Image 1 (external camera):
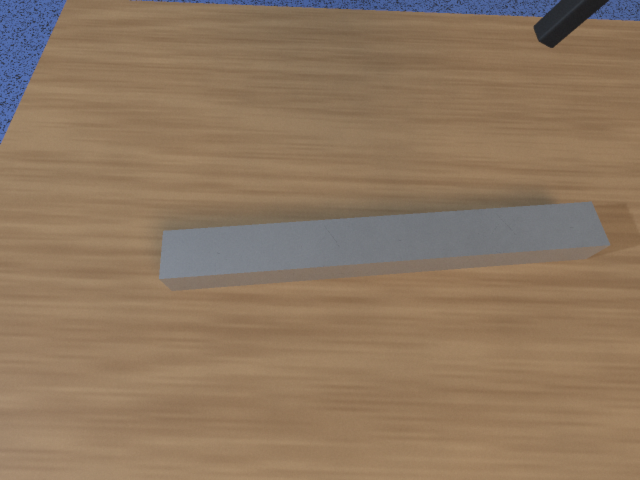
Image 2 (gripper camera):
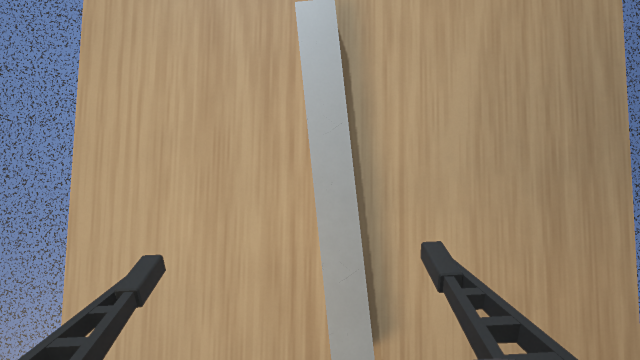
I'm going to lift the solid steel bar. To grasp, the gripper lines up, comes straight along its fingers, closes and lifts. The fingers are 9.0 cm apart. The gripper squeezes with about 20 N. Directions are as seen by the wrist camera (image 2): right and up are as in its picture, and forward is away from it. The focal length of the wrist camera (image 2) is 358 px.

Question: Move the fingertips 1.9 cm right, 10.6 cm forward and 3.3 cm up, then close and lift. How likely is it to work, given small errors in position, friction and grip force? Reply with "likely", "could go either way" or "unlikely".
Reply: likely
